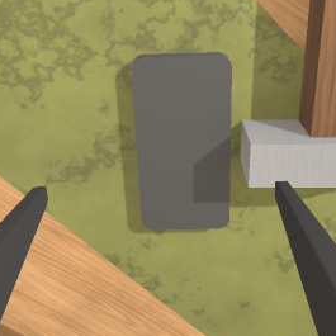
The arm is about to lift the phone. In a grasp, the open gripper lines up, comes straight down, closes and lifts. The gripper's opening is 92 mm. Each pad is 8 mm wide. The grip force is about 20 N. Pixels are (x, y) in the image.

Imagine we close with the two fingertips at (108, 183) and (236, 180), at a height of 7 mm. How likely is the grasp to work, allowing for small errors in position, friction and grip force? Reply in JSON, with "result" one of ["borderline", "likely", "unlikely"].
{"result": "borderline"}
